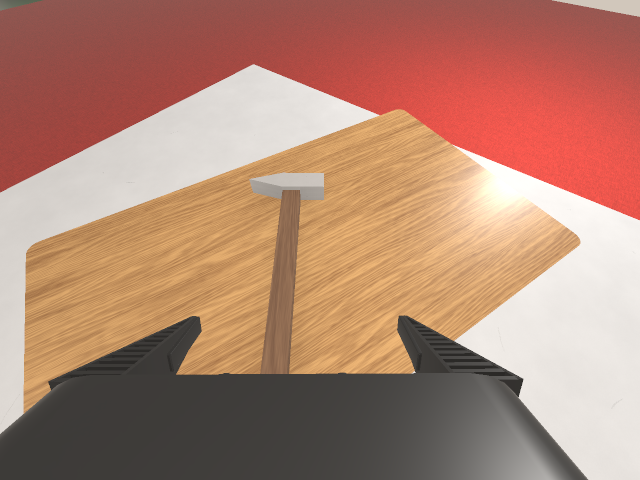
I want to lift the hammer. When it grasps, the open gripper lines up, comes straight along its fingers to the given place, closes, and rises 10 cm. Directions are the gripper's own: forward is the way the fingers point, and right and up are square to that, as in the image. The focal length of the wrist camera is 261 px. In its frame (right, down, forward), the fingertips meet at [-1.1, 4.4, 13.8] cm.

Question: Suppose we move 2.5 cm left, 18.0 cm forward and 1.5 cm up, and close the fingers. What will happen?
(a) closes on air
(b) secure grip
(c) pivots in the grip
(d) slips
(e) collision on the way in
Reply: b
